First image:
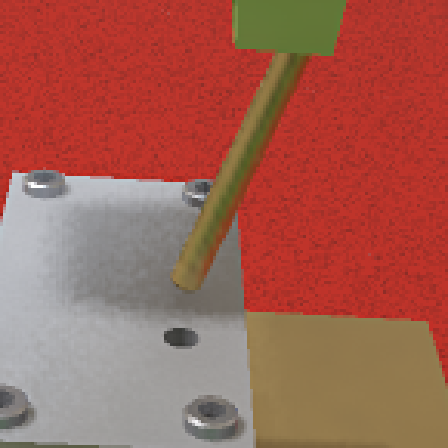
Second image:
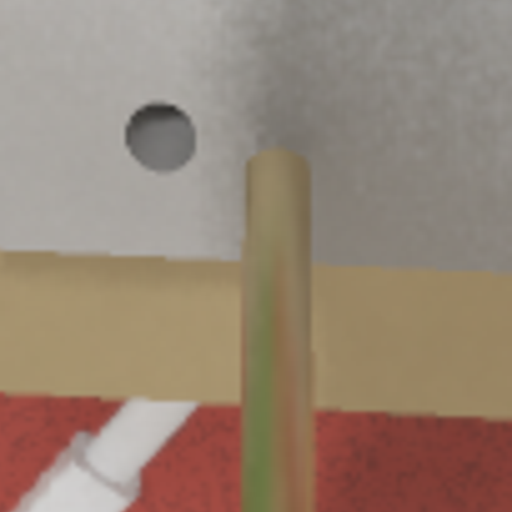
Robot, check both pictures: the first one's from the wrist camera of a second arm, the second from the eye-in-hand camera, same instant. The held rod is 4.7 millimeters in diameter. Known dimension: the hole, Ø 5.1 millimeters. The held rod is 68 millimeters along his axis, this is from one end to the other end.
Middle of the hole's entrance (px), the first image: (181, 337)
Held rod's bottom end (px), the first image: (183, 286)
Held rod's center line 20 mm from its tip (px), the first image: (241, 164)
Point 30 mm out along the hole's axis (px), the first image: (199, 138)
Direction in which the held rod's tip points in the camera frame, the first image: [-0.41, 0.89, 0.19]
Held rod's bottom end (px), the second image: (276, 165)
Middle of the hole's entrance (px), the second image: (161, 138)
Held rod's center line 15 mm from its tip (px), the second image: (276, 341)
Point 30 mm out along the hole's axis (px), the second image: (101, 377)
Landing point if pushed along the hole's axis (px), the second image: (280, 143)
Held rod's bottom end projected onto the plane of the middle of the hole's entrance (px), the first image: (181, 305)
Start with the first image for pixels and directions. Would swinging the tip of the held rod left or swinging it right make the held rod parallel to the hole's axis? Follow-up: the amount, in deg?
19° right
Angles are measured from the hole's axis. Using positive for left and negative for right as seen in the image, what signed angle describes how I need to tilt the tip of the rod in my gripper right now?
-19°
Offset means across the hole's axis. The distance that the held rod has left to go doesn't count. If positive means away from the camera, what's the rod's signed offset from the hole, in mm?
+8.5 mm
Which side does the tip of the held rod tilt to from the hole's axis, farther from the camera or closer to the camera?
Closer
